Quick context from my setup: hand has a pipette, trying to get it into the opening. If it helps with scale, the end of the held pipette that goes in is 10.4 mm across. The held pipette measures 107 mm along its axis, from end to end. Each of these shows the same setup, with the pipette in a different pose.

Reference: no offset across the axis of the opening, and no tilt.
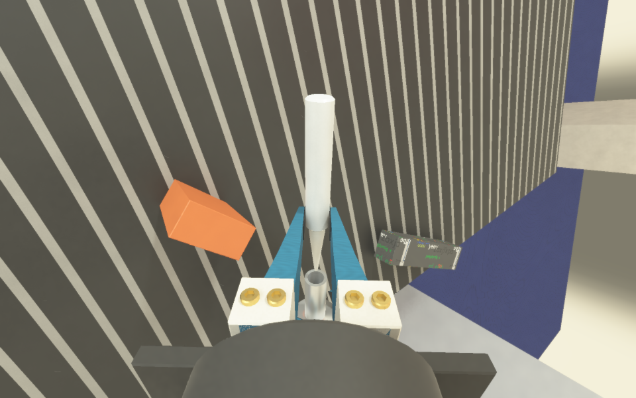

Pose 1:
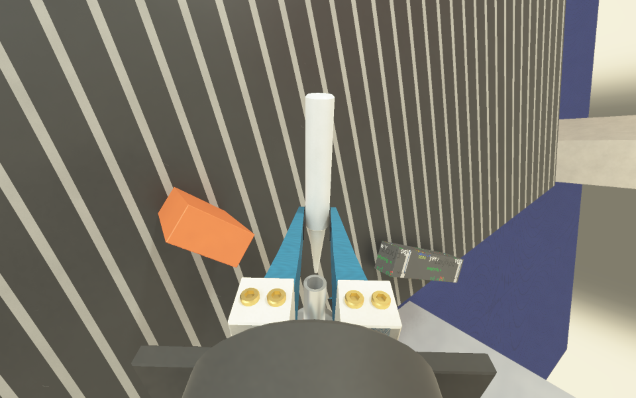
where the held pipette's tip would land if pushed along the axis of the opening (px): (315, 280)

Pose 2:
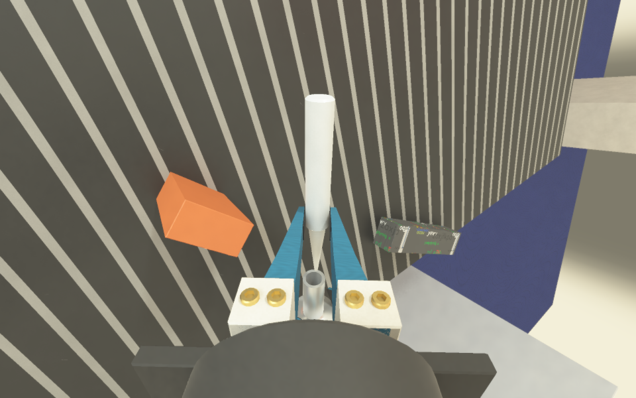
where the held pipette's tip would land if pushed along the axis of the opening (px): (315, 277)

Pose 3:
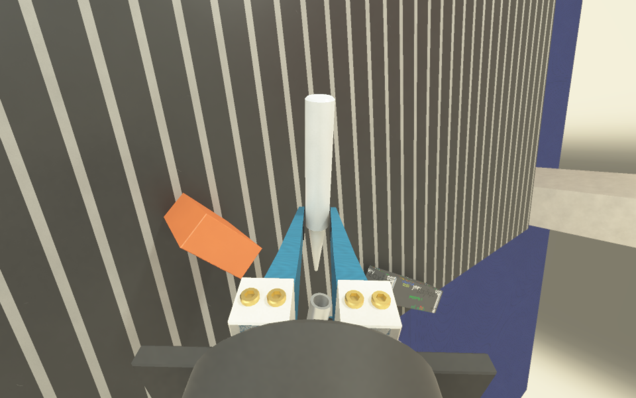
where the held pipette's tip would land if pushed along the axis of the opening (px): (310, 299)

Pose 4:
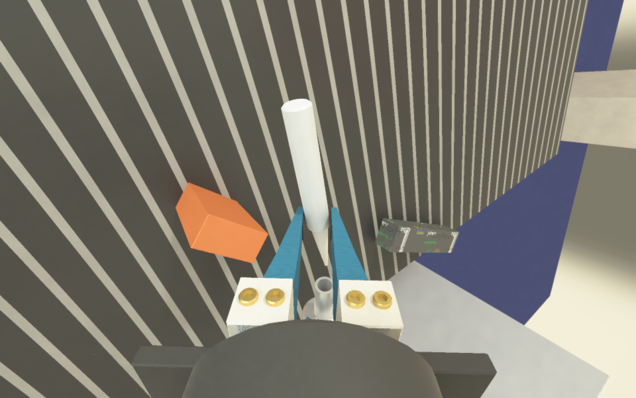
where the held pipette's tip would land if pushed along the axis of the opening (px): (324, 291)

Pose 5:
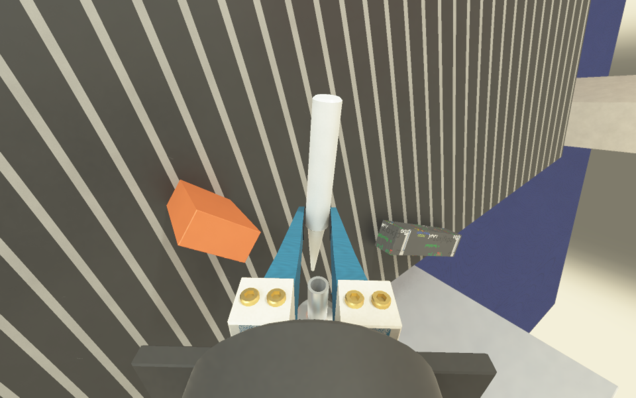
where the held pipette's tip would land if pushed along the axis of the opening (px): (312, 288)

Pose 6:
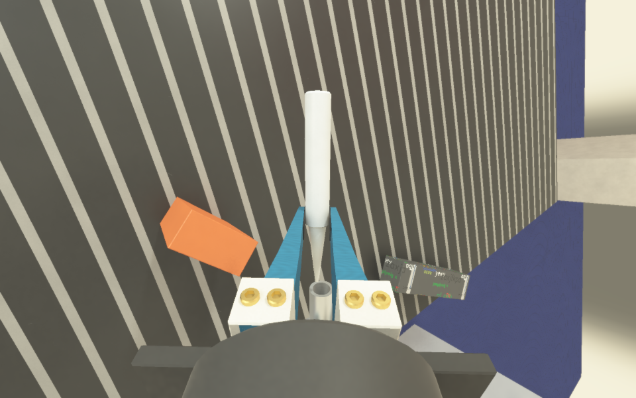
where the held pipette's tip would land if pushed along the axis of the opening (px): (316, 291)

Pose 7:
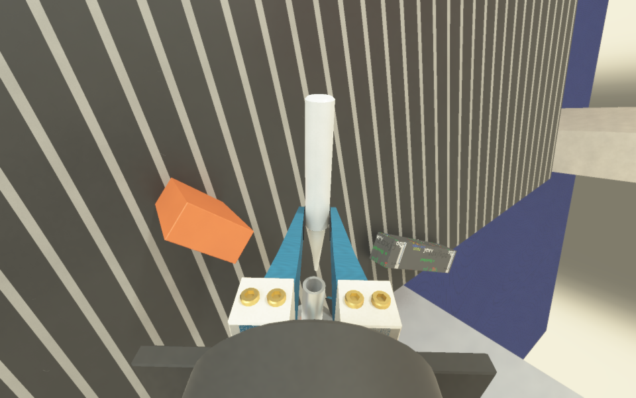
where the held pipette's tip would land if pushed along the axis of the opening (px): (315, 280)
